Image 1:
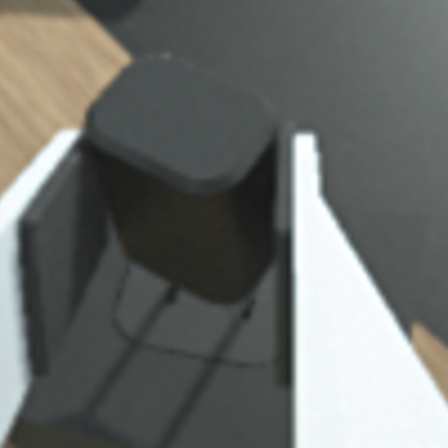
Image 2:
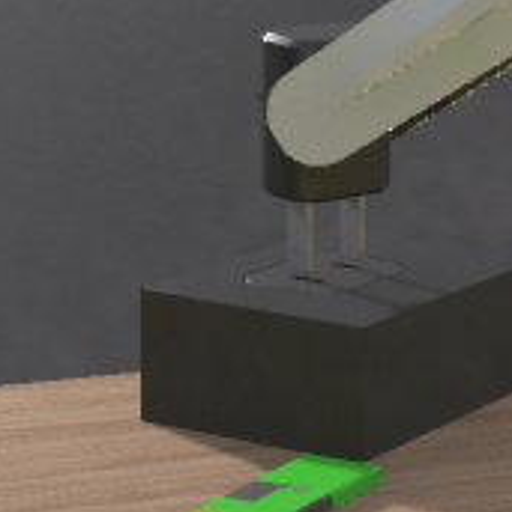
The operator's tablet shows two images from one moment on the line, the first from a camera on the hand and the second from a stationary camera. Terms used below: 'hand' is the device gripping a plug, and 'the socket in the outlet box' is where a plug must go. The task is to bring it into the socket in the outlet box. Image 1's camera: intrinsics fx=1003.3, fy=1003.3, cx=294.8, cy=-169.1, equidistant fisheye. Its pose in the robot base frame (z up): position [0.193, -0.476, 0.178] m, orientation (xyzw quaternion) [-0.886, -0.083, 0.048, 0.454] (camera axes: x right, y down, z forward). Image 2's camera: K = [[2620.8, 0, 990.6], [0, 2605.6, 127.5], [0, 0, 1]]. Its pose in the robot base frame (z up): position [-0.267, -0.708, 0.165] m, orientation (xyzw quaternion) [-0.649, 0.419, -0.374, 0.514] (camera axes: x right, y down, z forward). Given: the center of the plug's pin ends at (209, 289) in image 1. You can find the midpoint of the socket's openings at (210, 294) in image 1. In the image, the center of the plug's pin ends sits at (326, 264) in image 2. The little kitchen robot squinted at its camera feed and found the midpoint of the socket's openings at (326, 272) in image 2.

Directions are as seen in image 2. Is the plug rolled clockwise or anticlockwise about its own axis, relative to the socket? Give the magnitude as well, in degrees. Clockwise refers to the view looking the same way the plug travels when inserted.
19° clockwise

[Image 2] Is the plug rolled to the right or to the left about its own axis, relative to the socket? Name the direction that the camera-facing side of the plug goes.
left

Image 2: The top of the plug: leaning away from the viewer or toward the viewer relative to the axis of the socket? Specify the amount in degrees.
1° toward

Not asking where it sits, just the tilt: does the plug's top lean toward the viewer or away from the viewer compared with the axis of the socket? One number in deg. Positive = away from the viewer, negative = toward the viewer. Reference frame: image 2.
-1

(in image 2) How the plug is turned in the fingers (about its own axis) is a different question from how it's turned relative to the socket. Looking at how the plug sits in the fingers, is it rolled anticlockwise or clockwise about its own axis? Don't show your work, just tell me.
clockwise
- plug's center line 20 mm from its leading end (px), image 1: (198, 227)
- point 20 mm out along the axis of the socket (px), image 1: (200, 232)
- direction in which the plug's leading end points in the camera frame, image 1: [0.02, 0.81, 0.59]
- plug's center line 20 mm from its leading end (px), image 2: (326, 168)
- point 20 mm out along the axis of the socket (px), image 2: (326, 176)
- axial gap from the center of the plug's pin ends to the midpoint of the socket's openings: 2 mm
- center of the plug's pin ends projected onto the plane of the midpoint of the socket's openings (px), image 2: (326, 272)
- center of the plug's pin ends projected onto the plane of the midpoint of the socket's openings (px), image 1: (210, 294)
